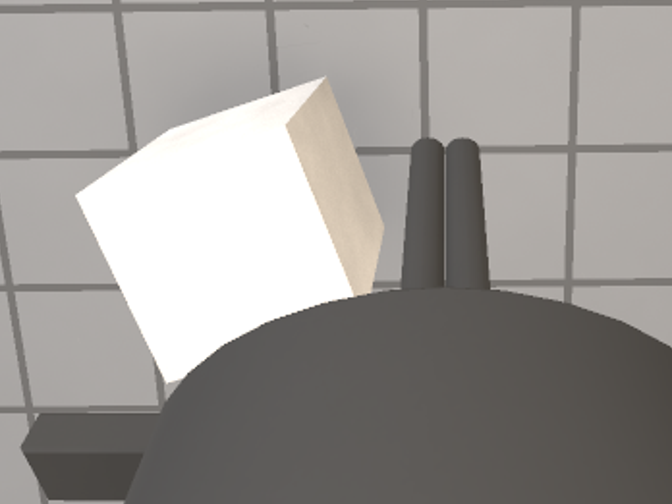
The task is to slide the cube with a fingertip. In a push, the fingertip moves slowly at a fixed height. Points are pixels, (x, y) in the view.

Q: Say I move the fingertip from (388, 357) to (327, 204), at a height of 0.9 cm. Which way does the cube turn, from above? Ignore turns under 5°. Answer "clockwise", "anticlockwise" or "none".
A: anticlockwise
